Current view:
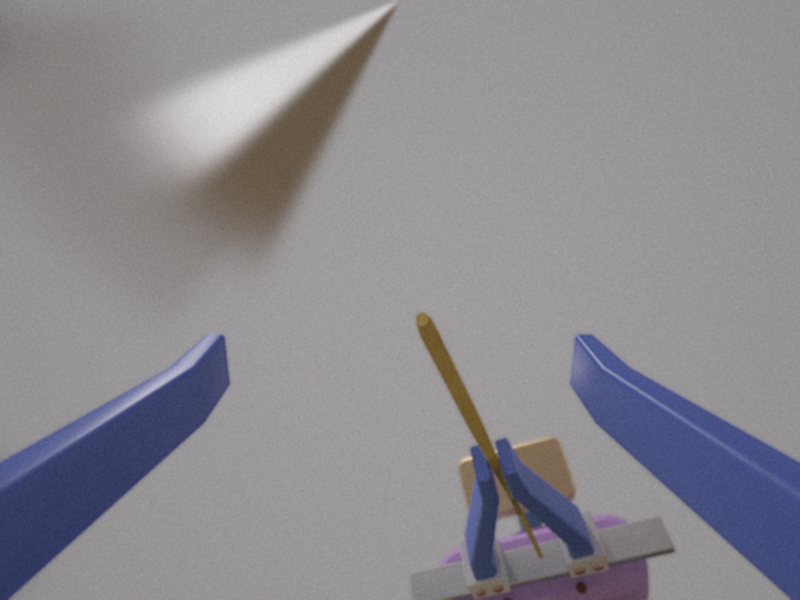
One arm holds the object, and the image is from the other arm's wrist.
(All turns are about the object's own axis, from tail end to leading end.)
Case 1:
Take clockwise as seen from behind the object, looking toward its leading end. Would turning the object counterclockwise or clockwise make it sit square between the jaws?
Counterclockwise
